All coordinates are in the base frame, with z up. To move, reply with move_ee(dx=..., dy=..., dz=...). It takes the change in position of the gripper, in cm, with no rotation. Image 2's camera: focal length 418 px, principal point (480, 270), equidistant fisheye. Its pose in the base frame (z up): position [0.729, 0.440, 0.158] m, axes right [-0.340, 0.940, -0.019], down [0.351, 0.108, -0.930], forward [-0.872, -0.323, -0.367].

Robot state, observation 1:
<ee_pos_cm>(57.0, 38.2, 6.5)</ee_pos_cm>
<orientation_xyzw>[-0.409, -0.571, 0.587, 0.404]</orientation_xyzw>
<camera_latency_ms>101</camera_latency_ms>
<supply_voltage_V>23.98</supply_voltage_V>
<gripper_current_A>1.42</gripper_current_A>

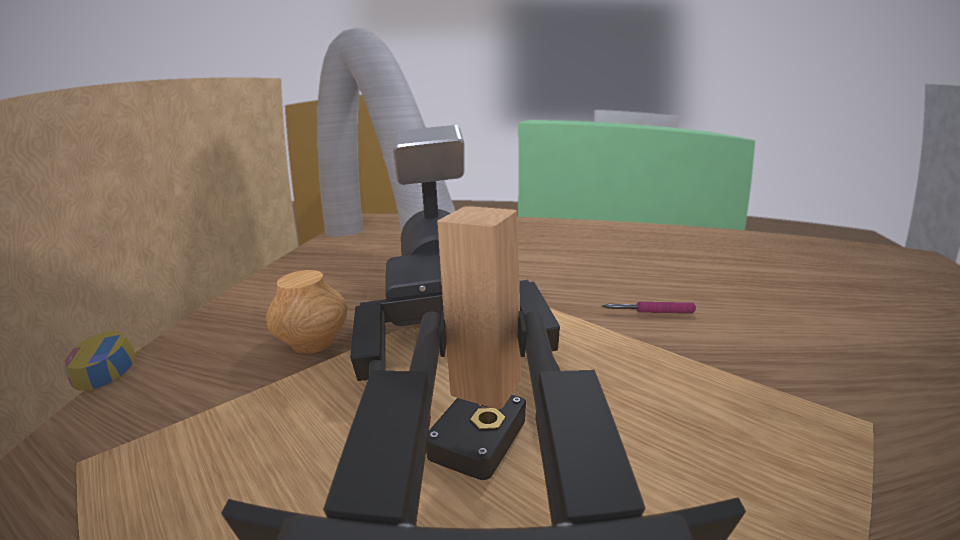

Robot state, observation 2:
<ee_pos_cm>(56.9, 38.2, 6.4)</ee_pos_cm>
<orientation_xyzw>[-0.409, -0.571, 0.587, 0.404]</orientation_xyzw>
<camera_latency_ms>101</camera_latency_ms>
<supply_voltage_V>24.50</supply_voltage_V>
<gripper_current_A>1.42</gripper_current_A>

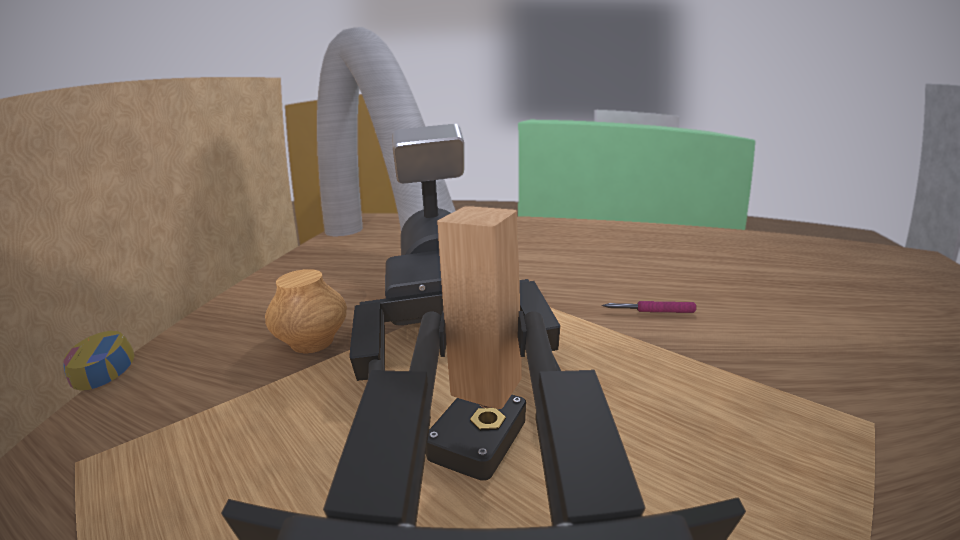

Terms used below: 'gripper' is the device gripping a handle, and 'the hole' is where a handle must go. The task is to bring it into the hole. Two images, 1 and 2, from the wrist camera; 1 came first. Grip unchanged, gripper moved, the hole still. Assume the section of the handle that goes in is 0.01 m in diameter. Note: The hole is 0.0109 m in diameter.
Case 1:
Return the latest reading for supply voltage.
24.50 V
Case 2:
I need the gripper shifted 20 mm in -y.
move_ee(dx=0.0, dy=-2.0, dz=0.0)
